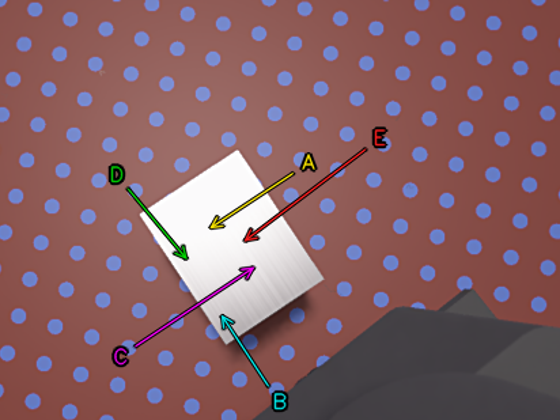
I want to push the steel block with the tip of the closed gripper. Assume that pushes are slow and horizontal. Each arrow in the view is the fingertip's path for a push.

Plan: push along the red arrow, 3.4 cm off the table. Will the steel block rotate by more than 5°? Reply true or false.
false
